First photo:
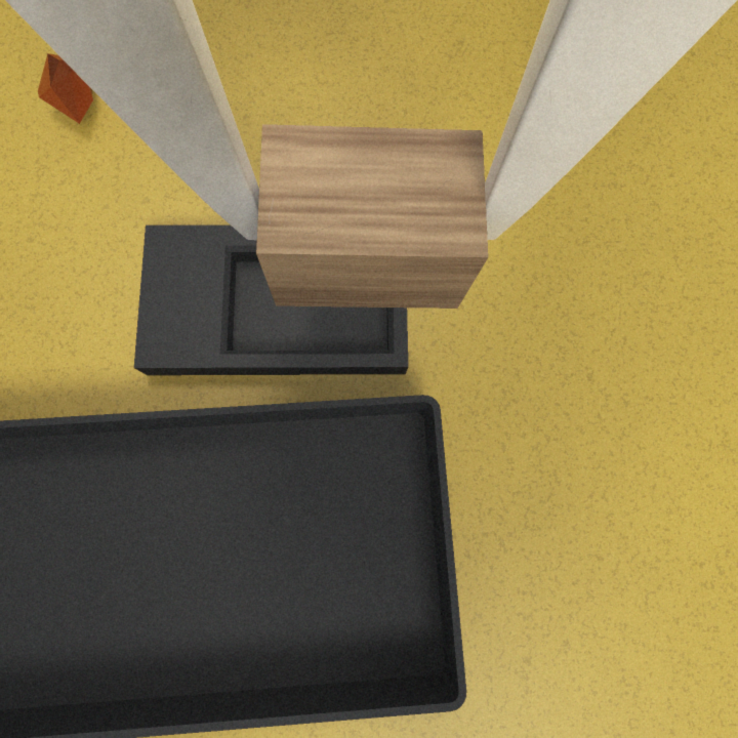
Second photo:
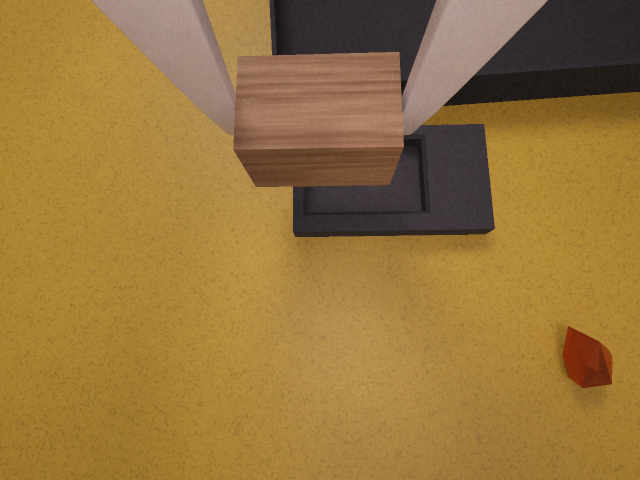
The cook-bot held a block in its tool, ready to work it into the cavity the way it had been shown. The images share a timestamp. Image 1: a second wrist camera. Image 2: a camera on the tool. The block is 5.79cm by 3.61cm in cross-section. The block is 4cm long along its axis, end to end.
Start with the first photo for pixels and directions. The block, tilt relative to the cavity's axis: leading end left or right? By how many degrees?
Left, 1°
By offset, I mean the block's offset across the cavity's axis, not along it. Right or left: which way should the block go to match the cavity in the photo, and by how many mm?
Left, 22.5 mm
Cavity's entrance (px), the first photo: (308, 298)
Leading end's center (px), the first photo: (367, 254)
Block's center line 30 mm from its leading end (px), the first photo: (371, 208)
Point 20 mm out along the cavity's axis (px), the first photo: (303, 279)
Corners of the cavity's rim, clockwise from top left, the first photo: (230, 250), (387, 250), (389, 348), (225, 349)
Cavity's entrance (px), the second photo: (365, 173)
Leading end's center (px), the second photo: (322, 147)
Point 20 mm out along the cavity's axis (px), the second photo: (368, 159)
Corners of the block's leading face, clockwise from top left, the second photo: (258, 111), (386, 108), (389, 185), (255, 187)
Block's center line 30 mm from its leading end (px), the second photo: (319, 113)
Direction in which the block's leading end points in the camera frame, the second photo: [0.04, 0.21, 0.98]
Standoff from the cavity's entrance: 38.5 mm
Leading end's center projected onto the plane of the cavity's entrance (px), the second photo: (323, 177)
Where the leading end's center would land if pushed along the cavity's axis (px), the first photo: (365, 295)
